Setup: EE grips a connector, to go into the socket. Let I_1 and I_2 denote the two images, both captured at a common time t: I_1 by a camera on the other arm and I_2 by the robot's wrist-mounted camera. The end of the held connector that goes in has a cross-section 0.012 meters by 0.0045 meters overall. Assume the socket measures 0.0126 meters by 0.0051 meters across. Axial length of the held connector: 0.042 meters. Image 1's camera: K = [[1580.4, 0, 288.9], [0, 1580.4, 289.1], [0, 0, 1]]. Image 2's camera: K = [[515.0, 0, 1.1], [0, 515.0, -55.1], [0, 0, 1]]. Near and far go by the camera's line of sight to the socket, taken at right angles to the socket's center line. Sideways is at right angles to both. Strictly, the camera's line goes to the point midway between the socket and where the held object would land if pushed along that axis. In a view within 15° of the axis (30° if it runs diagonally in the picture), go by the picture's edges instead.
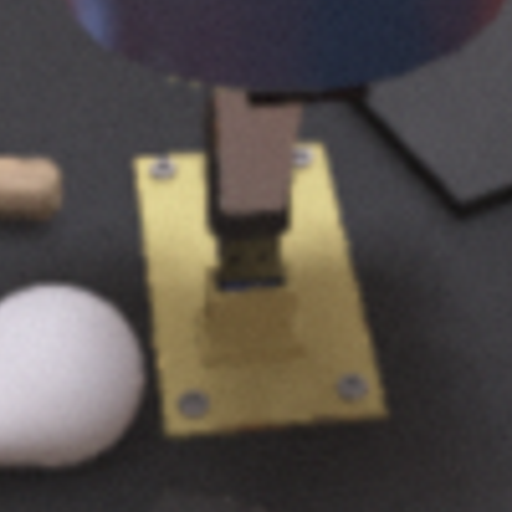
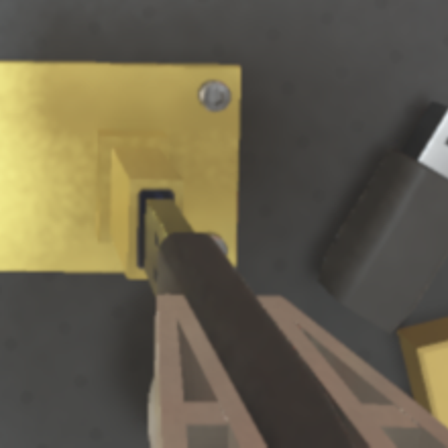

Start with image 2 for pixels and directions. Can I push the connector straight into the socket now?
Yes. It's lined up and straight, so guide it straight in.
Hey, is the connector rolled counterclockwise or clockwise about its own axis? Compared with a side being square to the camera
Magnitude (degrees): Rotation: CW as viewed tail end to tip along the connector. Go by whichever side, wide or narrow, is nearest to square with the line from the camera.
Clockwise, 29.7°
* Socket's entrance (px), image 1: (249, 278)
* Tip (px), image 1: (249, 271)
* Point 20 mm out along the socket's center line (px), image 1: (248, 199)
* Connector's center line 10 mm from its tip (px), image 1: (248, 232)
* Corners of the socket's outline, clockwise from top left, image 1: (214, 272), (280, 266), (284, 285), (217, 291)
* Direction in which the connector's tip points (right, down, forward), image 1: [-0.01, 0.70, 0.71]
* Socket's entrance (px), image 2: (155, 229)
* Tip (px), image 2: (159, 235)
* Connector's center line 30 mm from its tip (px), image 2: (250, 403)
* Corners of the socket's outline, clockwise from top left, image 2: (140, 191), (171, 191), (170, 267), (139, 267)
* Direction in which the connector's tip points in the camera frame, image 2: [-0.01, -0.01, 1.00]
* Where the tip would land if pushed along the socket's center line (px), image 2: (155, 229)
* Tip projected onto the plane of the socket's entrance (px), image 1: (249, 278)
